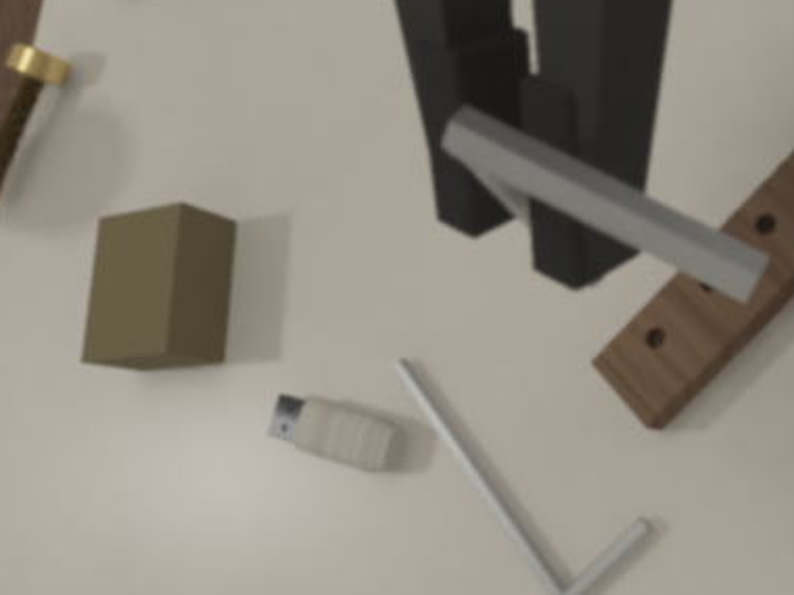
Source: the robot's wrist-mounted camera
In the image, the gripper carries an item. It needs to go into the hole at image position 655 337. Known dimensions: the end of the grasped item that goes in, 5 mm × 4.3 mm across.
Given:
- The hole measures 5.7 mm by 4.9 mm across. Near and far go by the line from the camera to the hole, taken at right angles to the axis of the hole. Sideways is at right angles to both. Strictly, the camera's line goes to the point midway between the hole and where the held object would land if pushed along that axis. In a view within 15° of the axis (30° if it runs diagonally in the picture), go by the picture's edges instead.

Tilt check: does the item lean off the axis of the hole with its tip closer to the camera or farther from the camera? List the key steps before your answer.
If it were straight, the item would be seen about 29° from end-on
It's seen about 11° from end-on
Its back end leans 29 - 11 = 18° closer to the camera, so its tip points farther from the camera
=> farther
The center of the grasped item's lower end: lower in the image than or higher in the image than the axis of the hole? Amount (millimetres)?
higher, 6.3 mm
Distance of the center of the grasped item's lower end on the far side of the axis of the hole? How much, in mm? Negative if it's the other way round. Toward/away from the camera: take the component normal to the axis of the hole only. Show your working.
Tip at (591, 274), hole at (655, 337)
Gap along the axis ≈ 60.5 mm
Pushed straight in, it lands at (701, 330)
Its miss has a component of 39.1 px closer to the camera
Scale that way ≈ 3.93 px/mm
Offset = 39.1 / 3.93 = 9.9 mm
=> -9.9
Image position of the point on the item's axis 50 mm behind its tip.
(540, 213)
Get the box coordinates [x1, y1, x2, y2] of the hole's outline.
[644, 326, 665, 348]
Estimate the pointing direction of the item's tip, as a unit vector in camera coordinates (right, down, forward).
[0.09, 0.16, 0.98]
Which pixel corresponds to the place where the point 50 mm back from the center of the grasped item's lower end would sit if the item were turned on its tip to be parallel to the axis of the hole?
(425, 191)
